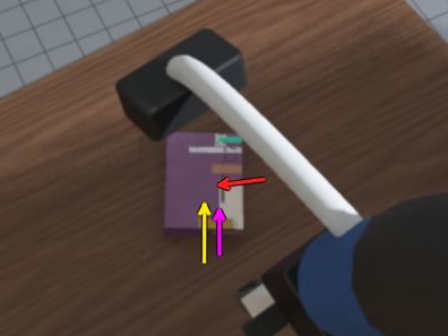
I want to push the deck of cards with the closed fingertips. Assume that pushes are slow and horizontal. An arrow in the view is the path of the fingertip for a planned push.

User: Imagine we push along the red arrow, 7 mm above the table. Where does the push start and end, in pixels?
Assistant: From (263, 179) to (219, 184)

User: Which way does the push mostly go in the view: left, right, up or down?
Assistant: left

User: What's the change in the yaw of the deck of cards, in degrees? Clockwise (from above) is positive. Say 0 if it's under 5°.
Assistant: 0
